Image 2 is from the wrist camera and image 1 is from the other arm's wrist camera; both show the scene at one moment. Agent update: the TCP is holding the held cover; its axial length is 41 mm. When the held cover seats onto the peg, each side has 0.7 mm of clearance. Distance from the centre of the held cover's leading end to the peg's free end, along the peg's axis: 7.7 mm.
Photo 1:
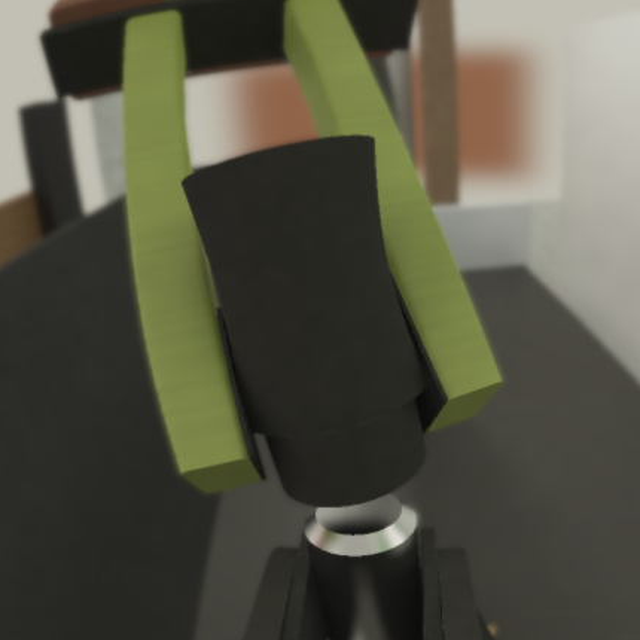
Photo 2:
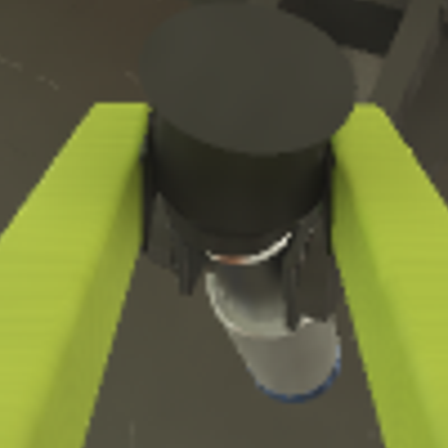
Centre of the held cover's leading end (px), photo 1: (353, 465)
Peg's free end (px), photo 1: (358, 510)
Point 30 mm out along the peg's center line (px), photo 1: (337, 305)
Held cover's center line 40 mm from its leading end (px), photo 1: (279, 171)
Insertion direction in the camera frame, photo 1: [0.06, 1.00, 0.08]
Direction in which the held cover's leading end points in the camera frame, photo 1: [0.21, 0.97, 0.12]
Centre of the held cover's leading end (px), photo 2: (233, 189)
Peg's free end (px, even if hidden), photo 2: (239, 206)
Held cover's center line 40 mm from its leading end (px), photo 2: (247, 81)
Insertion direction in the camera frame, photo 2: [0.07, 0.36, 0.93]
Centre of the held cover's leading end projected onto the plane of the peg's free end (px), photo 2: (239, 205)
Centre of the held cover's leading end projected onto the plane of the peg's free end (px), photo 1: (359, 511)
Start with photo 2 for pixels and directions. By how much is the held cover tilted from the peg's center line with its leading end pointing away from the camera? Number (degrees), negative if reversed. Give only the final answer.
4
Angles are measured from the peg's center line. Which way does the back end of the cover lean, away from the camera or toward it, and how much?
Toward the camera, 4 degrees.
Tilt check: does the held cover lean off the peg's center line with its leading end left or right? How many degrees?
Left, 8°
